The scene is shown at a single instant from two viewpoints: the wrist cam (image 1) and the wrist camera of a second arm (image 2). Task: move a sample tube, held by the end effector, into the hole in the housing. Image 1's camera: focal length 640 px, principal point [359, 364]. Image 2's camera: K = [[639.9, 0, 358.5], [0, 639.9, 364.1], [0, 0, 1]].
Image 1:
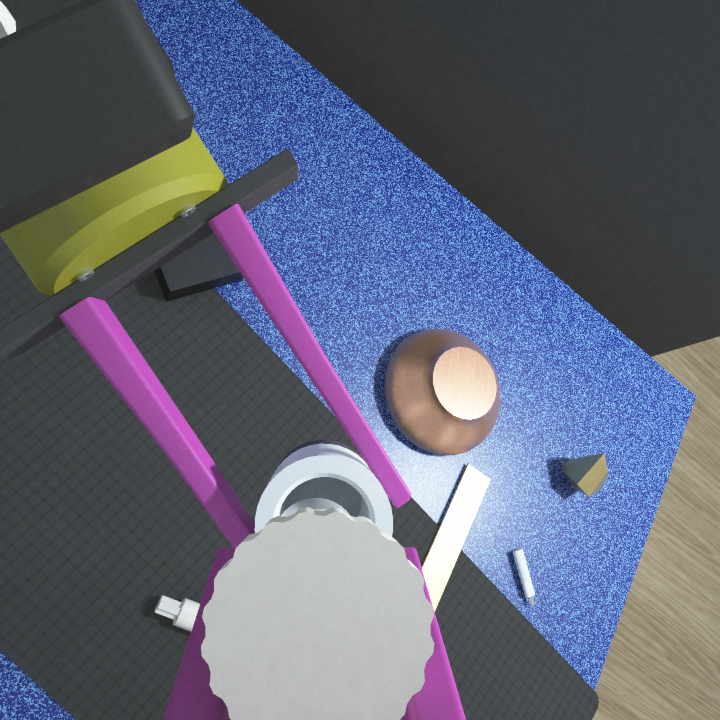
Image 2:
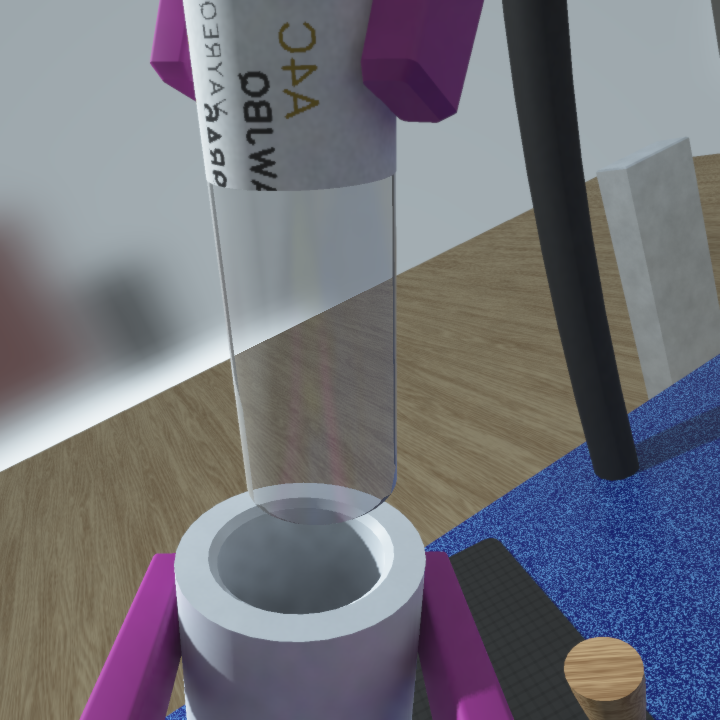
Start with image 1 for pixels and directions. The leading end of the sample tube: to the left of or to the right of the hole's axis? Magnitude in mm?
2.5 mm left

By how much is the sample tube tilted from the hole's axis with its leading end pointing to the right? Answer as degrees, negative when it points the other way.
-1

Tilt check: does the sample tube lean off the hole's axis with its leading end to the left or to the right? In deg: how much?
1 degree left

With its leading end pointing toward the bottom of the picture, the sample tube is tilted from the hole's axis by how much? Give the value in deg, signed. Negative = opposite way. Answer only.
6

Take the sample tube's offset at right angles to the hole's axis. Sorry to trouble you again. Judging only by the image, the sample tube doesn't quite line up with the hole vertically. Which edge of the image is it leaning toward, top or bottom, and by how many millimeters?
Bottom, 1.9 mm
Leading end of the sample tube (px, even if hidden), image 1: [315, 541]
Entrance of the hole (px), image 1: [324, 524]
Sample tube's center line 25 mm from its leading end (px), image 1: [315, 554]
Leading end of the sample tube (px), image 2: [322, 480]
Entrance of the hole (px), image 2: [302, 548]
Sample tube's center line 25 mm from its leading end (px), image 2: [312, 332]
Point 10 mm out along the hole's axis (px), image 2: [302, 494]
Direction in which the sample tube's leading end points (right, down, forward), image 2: [0.03, 0.90, 0.44]
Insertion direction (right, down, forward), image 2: [-0.04, 0.93, 0.36]
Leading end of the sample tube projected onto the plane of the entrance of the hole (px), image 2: [321, 547]
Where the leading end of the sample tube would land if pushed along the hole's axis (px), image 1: [315, 531]

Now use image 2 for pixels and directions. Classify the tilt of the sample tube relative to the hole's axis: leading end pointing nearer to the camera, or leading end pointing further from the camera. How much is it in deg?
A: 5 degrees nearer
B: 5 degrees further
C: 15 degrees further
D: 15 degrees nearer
B

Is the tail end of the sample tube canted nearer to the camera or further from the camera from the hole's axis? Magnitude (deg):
5 degrees nearer
